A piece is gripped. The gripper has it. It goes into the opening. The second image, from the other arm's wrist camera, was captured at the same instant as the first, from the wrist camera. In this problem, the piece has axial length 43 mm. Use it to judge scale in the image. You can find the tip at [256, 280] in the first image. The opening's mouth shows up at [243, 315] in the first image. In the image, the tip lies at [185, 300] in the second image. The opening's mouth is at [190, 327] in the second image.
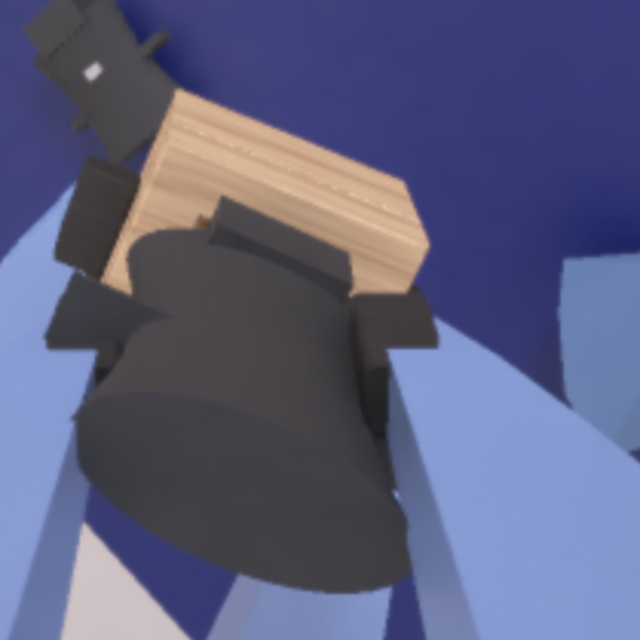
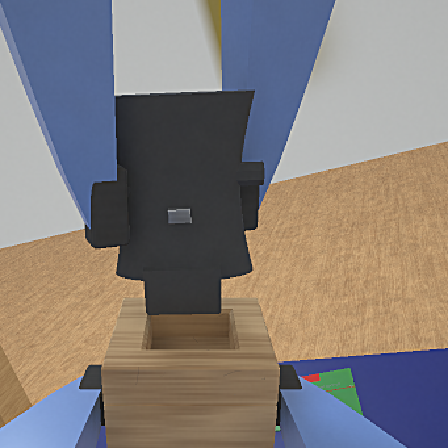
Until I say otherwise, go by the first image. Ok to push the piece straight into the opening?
Not yet. Swing the piece's rear end 2° right, pivoting on its tip. Move the piece 2 mm left and 6 mm to the far side. Then push it straight in.
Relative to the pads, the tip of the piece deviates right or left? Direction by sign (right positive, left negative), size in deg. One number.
2
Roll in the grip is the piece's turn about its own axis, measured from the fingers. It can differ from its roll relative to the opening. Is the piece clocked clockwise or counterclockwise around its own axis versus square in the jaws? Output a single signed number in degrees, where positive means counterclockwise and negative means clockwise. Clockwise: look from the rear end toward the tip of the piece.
-25
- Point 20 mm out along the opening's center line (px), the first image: [244, 400]
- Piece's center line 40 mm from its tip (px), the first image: [244, 475]
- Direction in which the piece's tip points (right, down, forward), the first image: [0.05, -0.28, 0.96]
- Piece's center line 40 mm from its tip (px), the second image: [176, 109]
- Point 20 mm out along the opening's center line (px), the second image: [190, 237]
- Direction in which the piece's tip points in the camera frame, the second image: [0.04, 0.92, 0.39]
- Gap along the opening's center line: 4 mm
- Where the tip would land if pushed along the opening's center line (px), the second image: [185, 315]
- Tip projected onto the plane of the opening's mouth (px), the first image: [255, 267]
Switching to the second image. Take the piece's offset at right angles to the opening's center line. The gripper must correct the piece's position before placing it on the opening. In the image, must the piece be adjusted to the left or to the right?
To the right
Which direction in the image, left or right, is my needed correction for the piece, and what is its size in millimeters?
Right, 1 mm
